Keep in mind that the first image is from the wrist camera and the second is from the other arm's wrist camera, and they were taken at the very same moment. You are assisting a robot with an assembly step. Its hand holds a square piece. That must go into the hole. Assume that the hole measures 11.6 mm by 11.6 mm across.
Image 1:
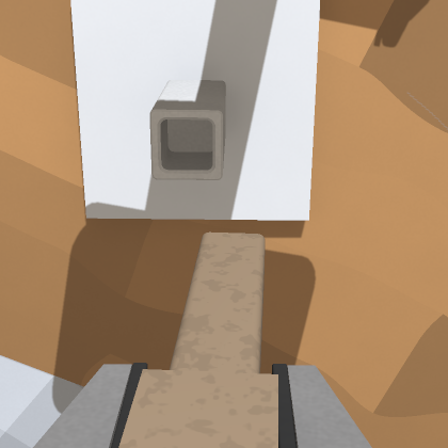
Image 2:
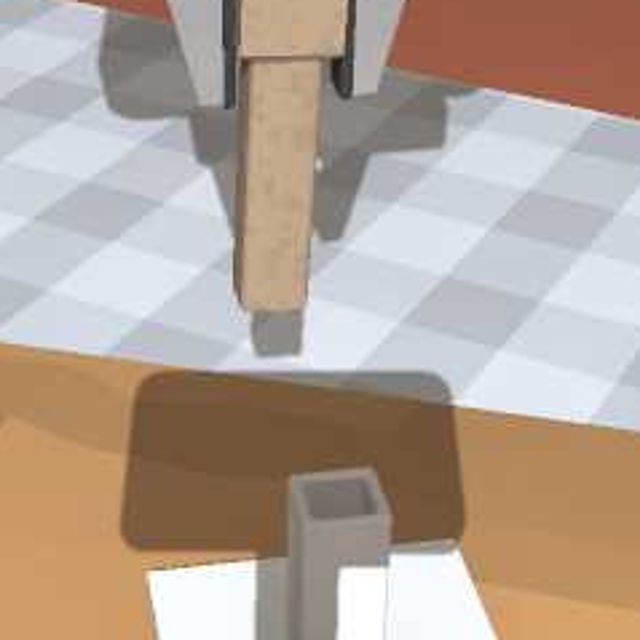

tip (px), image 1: (233, 260)
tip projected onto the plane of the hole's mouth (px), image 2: (268, 463)

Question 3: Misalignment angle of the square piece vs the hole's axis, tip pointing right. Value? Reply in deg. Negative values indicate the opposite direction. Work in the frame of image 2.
-3

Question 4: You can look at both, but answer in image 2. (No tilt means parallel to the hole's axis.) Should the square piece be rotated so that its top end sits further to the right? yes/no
no
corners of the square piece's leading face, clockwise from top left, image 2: (231, 282), (295, 280), (308, 310), (241, 313)
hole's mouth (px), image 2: (339, 495)
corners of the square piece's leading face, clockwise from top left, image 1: (201, 231), (265, 233), (263, 289), (202, 287)

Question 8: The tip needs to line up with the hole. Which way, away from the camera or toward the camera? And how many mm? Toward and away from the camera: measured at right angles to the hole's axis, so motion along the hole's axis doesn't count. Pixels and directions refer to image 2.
toward, 10 mm
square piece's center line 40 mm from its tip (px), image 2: (281, 64)
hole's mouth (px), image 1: (186, 145)

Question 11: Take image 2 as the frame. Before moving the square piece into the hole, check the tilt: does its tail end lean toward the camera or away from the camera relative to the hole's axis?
away

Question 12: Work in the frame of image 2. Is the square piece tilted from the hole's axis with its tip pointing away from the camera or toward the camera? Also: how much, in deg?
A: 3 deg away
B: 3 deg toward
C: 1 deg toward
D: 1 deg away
B
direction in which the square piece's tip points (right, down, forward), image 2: [-0.04, 0.80, 0.60]
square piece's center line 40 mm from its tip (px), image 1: (213, 404)
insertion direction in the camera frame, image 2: [0.01, 0.77, 0.64]
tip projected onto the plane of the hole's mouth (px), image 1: (234, 197)
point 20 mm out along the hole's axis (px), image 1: (179, 172)
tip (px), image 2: (269, 296)
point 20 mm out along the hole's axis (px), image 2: (342, 402)
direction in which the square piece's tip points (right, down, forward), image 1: [0.05, -0.39, 0.92]
